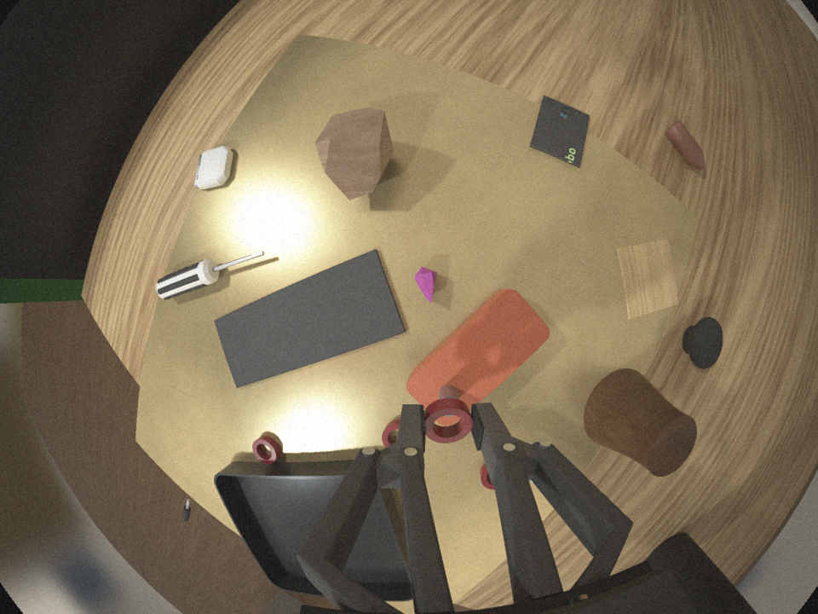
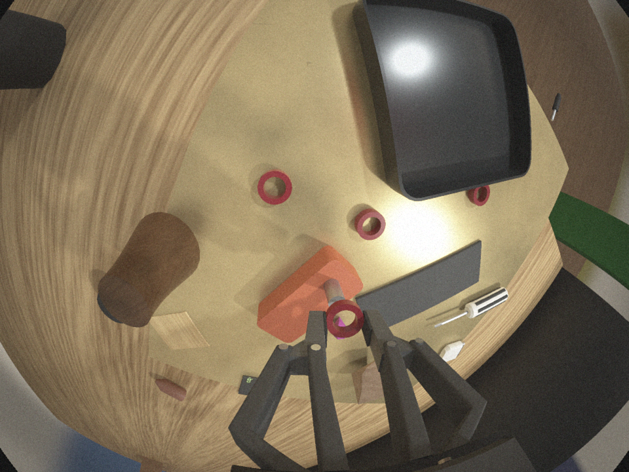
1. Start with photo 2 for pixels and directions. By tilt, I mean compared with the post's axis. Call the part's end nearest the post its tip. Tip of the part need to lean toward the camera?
Yes

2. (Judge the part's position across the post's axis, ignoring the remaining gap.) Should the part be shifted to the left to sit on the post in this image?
Yes

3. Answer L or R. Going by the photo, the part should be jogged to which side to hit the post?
L

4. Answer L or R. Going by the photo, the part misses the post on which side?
R
